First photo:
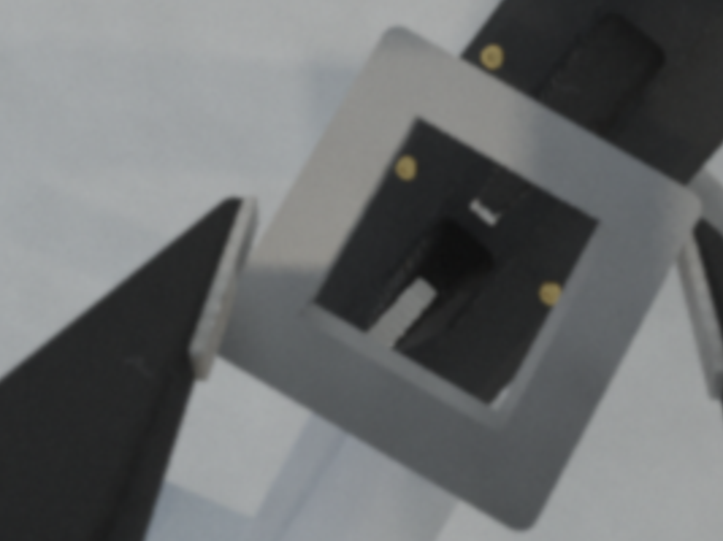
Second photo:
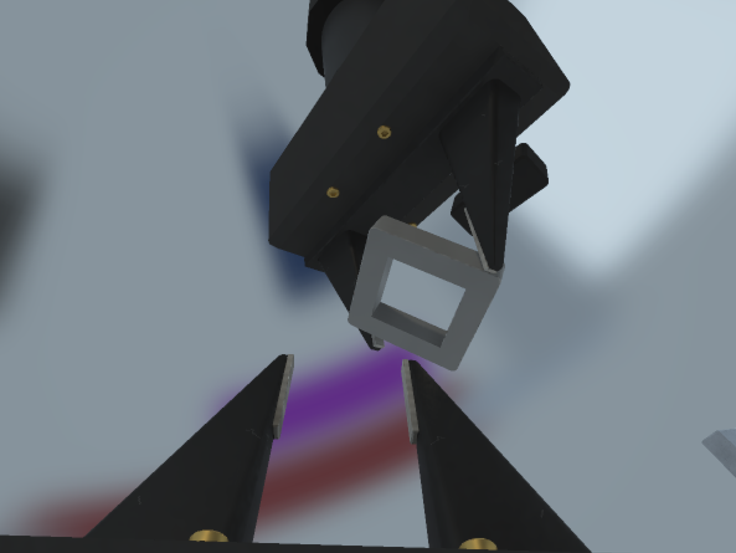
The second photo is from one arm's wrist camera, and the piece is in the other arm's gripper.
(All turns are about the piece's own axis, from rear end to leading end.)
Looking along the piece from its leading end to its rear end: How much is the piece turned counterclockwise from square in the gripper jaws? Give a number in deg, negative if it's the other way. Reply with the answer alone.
+27

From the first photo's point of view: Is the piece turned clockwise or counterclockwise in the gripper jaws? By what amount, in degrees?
27° clockwise

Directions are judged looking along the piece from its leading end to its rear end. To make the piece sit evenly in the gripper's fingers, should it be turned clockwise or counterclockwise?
clockwise

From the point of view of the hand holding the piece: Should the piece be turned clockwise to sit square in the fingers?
no
